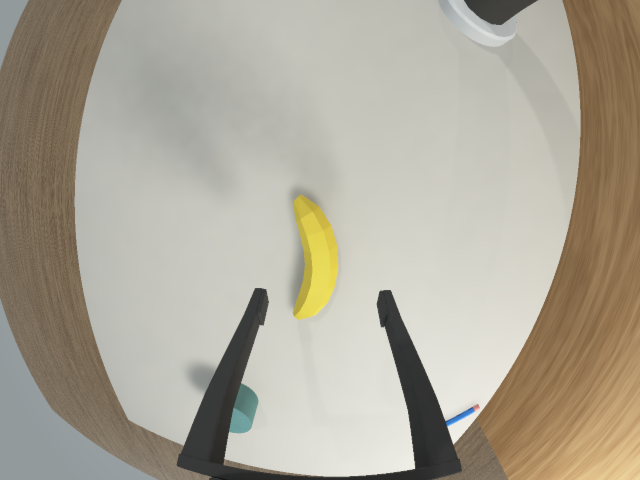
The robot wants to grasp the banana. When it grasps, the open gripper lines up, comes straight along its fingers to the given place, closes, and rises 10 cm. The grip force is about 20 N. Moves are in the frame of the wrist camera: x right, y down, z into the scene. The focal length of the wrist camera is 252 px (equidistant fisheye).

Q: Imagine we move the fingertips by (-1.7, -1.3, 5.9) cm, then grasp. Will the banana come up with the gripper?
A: Yes

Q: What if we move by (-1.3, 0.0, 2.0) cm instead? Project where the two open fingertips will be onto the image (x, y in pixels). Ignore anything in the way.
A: (255, 288) and (352, 291)

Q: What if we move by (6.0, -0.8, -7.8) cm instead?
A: (415, 324) and (554, 305)
